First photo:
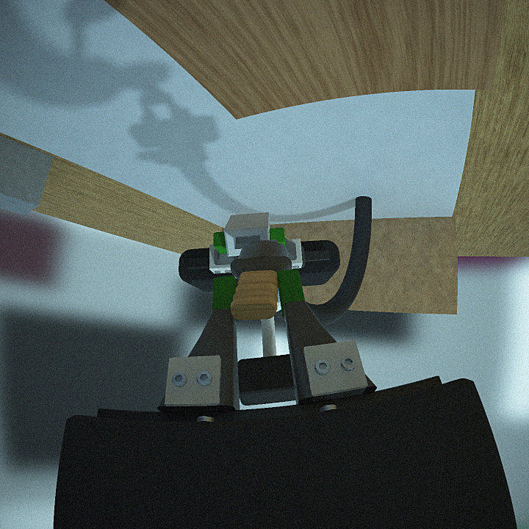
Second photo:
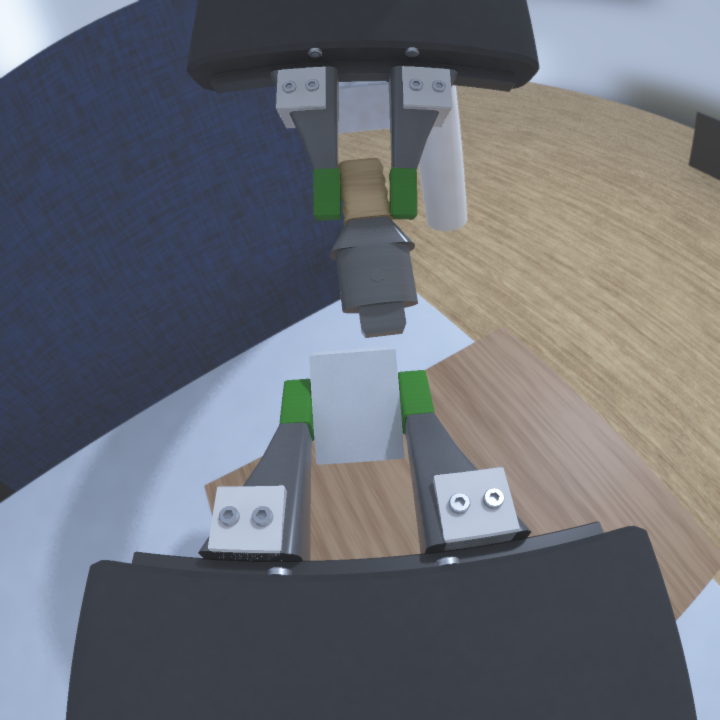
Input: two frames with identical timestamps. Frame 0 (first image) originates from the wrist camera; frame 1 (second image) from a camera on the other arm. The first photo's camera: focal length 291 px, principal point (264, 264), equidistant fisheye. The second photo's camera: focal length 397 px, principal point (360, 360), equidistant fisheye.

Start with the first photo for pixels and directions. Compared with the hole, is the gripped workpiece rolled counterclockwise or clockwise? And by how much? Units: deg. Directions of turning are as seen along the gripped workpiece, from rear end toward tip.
1° counterclockwise

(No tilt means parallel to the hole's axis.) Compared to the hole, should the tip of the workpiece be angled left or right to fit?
Left.

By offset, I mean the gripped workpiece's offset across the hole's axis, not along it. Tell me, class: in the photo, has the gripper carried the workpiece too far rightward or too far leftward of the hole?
It has carried it too far rightward.

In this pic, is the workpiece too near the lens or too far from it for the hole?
Too near

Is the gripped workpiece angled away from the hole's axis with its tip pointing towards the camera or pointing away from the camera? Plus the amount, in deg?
1° towards
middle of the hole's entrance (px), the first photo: (247, 242)
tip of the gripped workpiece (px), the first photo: (265, 244)
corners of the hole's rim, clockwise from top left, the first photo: (233, 237), (259, 235), (260, 247), (234, 249)
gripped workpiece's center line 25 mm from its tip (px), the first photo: (261, 263)
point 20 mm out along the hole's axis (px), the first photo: (244, 255)
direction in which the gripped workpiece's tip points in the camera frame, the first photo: [0.07, -0.42, 0.91]
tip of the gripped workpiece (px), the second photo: (384, 334)
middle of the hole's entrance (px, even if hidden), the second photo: (352, 353)
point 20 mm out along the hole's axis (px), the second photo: (348, 293)
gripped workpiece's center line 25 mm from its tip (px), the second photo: (374, 261)
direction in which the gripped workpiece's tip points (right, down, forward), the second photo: [0.12, 0.98, -0.15]
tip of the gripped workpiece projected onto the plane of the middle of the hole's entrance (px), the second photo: (385, 350)
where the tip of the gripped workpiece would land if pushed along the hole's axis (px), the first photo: (265, 241)
